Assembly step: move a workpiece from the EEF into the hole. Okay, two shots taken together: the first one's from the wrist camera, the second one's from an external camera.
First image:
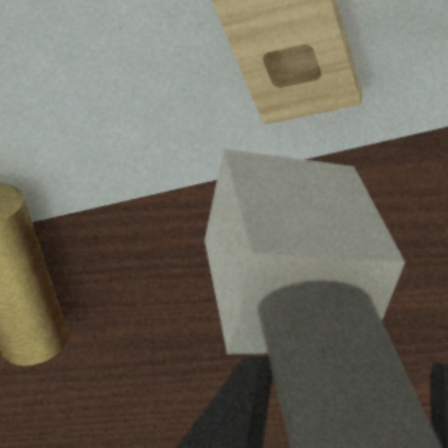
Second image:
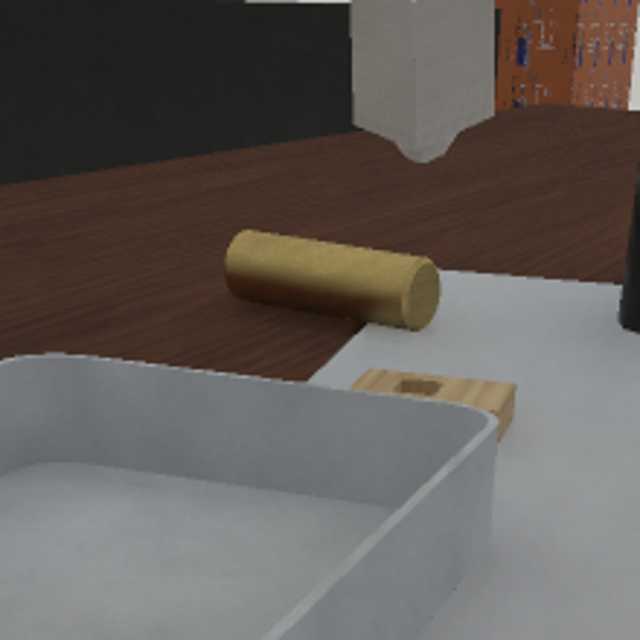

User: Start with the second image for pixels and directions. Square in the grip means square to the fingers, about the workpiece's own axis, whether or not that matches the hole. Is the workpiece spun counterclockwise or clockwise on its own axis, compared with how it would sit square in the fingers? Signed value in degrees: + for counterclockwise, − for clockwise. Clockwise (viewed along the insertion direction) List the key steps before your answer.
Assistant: Across its leading end, its midline runs from [415, 150] to [434, 158]
Square in the fingers, that would run from [413, 152] to [436, 157]
So it's rolled about 14° clockwise
So: -14

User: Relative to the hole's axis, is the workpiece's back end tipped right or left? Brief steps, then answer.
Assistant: Leading end at [425, 154]
30 mm back along its center line: [423, 52]
If it were straight, that would be at [430, 45]
The difference has a component of 6.9 px left
At about 3.48 px/mm, that's 6.9 / 3.48 = 2.0 mm
Its back end leans asin(2.0 / 30) = 4° that way, so its leading end points right
So: Left

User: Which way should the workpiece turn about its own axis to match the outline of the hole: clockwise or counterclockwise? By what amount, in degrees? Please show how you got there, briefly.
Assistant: Across its leading end, its midline runs from [415, 150] to [434, 158]
Matched to the hole, that would run from [412, 153] to [438, 155]
So it's rolled about 33° clockwise
So: Counterclockwise, 33°

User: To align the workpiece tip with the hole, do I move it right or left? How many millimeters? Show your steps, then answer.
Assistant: Leading end at [425, 154], hole at [418, 386]
Gap along the axis ≈ 70.3 mm
Pushed straight in, it lands at [413, 388]
Its miss has a component of 4.6 px left
Scale that way ≈ 3.13 px/mm
Offset = 4.6 / 3.13 = 1.5 mm
So: Right, 1.5 mm

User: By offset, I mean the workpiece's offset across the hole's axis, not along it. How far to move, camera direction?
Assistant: 2.7 mm away from the camera.

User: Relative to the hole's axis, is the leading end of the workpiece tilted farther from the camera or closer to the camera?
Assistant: Farther
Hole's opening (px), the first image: [292, 66]
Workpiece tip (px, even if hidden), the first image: [272, 182]
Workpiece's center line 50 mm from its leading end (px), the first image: [316, 304]
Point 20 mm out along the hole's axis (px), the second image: [421, 323]
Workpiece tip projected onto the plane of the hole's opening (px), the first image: [300, 67]

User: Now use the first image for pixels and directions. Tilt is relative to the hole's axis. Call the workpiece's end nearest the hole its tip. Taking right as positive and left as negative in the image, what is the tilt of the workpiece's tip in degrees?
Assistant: -16°

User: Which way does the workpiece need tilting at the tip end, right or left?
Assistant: Right

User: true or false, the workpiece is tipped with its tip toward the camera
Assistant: false
